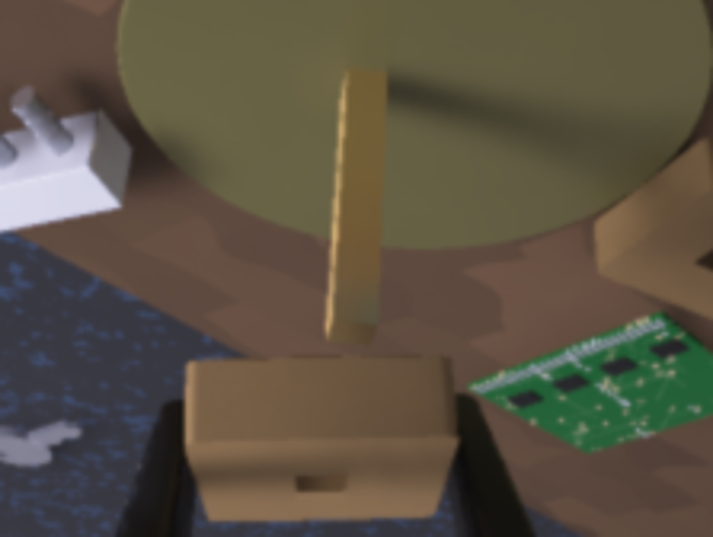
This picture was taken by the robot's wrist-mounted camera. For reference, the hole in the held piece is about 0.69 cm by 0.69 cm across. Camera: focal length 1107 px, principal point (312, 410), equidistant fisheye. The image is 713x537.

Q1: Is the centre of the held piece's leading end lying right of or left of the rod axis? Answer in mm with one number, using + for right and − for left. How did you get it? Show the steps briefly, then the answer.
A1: Leading end at (319, 407), rod at (351, 333)
Gap along the axis ≈ 9.4 mm
Pushed straight on, it lands at (323, 347)
Its miss has a component of 26.8 px left
Scale that way ≈ 7.1 px/mm
Offset = 26.8 / 7.1 = 3.8 mm
Final answer: -3.8
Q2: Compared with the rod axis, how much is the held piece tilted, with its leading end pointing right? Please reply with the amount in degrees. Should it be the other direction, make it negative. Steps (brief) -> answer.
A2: Leading end at (319, 407)
10 mm back along its center line: (321, 475)
If it were straight, that would be at (315, 474)
The difference has a component of 6.2 px right
At about 7.38 px/mm, that's 6.2 / 7.38 = 0.8 mm
Its back end leans asin(0.8 / 10) = 5° that way, so its leading end points left
Final answer: -5
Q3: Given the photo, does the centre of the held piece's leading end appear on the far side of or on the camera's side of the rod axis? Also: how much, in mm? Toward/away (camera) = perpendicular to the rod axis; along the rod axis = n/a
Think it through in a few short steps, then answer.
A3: Leading end at (319, 407), rod at (351, 333)
Gap along the axis ≈ 9.4 mm
Pushed straight on, it lands at (323, 347)
Its miss has a component of 15.7 px away from the camera
Scale that way ≈ 3.4 px/mm
Offset = 15.7 / 3.4 = 4.6 mm
Final answer: 4.6 mm to the far side
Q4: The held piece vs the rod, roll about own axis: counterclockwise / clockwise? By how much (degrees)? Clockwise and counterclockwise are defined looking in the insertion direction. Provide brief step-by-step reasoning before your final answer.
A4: Across its leading end, its midline runs from (198, 409) to (440, 404)
Matched to the rod, that would run from (198, 404) to (438, 410)
So it's rolled about 7° counterclockwise
Final answer: 7 deg counterclockwise
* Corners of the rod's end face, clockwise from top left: (331, 319), (378, 324), (370, 346), (325, 341)
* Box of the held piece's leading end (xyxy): [185, 352, 453, 451]
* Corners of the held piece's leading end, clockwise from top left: (185, 358), (453, 352), (429, 446), (210, 451)
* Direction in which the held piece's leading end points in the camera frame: [-0.02, -0.92, 0.38]
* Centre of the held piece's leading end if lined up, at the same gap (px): (348, 394)
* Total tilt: 5 deg
